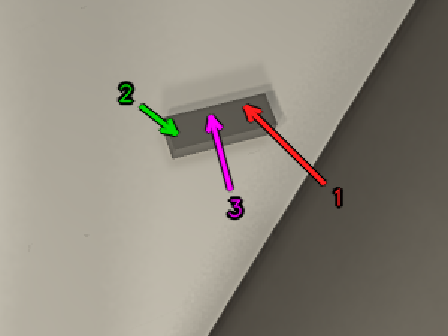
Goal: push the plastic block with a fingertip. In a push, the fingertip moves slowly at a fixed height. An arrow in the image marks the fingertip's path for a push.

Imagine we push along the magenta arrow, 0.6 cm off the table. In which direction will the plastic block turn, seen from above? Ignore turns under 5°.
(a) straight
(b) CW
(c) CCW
b
